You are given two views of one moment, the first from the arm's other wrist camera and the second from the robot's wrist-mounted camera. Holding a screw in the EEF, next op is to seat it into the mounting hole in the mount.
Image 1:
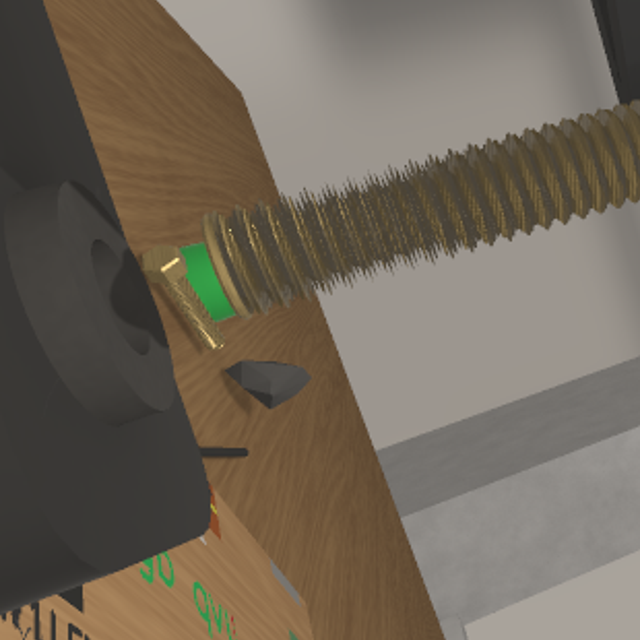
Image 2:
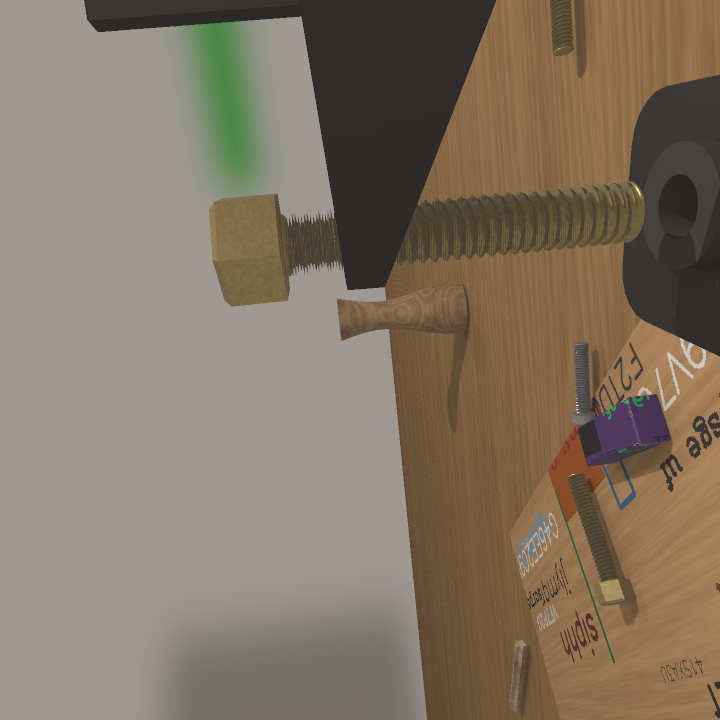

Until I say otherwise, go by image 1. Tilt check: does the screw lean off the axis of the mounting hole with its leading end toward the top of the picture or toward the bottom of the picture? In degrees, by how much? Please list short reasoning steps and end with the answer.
Leading end at (222, 268)
30 mm back along its center line: (620, 156)
If it were straight, that would be at (620, 156)
The difference has a component of 0.0 px toward the bottom of the picture
At about 12.84 px/mm, that's 0.0 / 12.84 = 0.0 mm
Its rear end leans asin(0.0 / 30) = 0° that way
=> 0°

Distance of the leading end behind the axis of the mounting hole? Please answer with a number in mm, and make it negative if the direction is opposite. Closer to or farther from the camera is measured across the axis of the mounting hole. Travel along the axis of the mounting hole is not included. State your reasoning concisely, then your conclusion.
Image 1: leading end at (222, 268), mounting hole at (121, 297)
Image 2: leading end at (629, 211), mounting hole at (677, 207)
Let g be the gap along the axis, d the offset away from image 1's camera, and s the offset downward in image 1
s ≈ 0.0 mm
In image 1 it looks 6.3 mm out along the axis: 0.97 g + 0.24 d = 6.3
In image 2 it looks 0.0 mm across the axis (down is positive): 0.99 d + 0.11 s = 0.0
Solving: g = 6.5 mm, d = 0.0 mm
=> 0.0
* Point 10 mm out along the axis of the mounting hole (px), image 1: (275, 254)
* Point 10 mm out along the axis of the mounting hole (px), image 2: (603, 214)
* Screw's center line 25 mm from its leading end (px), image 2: (441, 230)
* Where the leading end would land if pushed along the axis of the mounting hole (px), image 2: (677, 207)
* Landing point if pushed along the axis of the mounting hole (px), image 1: (121, 297)

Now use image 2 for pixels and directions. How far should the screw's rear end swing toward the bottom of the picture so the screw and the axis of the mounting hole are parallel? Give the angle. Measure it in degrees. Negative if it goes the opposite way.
0

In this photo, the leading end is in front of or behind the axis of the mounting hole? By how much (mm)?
0.0 mm
